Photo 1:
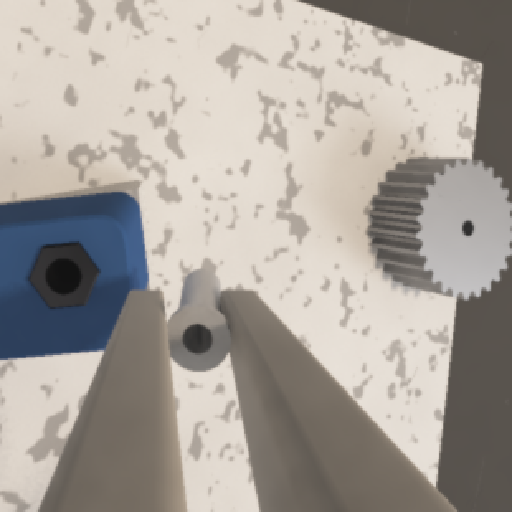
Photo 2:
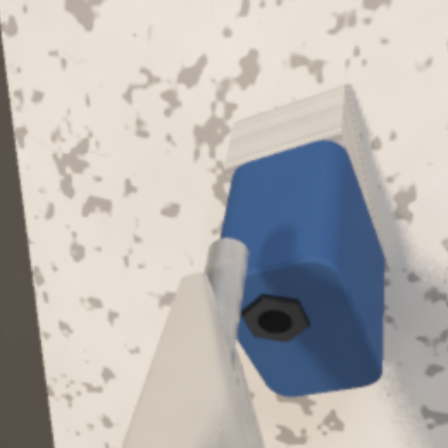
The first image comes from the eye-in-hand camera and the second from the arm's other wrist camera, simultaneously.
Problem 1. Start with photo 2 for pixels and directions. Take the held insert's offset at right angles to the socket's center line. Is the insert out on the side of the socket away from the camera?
No

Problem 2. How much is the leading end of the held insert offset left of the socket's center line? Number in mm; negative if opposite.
11.7

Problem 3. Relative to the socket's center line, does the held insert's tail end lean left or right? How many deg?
right, 1°

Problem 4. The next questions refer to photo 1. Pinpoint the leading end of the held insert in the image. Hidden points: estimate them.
(202, 287)

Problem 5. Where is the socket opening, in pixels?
(63, 276)

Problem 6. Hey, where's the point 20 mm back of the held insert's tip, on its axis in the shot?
(199, 318)

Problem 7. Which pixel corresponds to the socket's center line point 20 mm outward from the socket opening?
(43, 302)

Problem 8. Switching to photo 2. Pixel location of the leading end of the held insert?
(228, 253)

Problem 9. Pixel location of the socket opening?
(274, 321)

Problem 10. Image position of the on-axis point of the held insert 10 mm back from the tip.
(221, 293)

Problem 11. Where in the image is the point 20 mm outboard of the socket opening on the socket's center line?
(265, 392)

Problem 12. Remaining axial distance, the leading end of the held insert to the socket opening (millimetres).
8.8 mm

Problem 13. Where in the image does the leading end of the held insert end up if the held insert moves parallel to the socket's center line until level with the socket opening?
(234, 221)

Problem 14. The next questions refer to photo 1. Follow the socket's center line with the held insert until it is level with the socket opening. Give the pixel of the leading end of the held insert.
(201, 276)
